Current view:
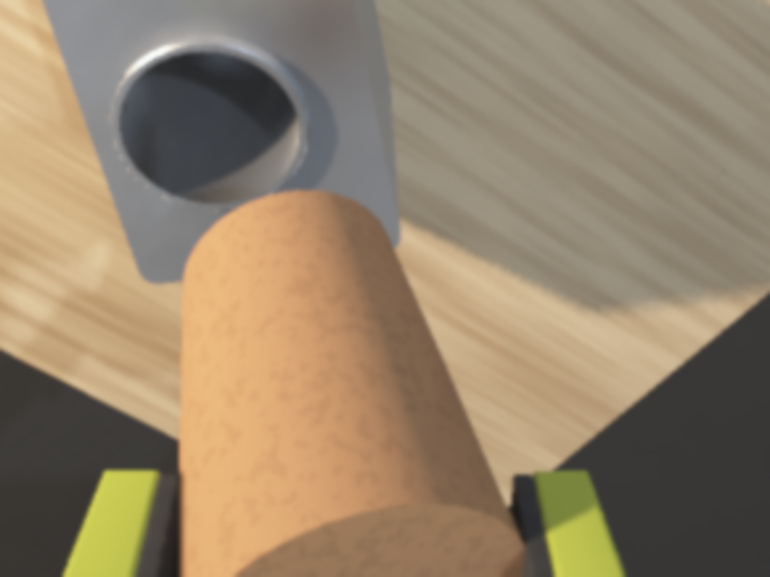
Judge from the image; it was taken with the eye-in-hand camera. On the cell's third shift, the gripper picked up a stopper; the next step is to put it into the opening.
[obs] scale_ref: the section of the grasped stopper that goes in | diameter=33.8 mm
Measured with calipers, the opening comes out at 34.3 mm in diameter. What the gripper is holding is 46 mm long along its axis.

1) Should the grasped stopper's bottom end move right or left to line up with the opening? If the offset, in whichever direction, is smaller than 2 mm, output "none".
Left
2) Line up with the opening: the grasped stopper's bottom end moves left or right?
Left
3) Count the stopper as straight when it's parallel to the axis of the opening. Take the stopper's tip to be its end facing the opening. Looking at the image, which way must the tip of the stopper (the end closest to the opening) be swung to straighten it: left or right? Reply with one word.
right
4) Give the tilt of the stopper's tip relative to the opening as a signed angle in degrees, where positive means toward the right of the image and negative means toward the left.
-13.5°
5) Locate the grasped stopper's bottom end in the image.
(290, 273)
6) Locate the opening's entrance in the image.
(209, 130)
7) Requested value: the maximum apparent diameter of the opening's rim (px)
182
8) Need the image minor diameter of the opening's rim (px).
151
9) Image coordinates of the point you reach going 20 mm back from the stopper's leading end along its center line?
(314, 393)
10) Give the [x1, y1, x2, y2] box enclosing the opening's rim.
[119, 51, 299, 203]
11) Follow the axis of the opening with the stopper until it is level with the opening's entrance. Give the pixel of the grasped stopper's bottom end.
(304, 130)
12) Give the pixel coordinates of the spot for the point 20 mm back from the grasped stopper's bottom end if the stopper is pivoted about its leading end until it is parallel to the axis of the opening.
(278, 390)
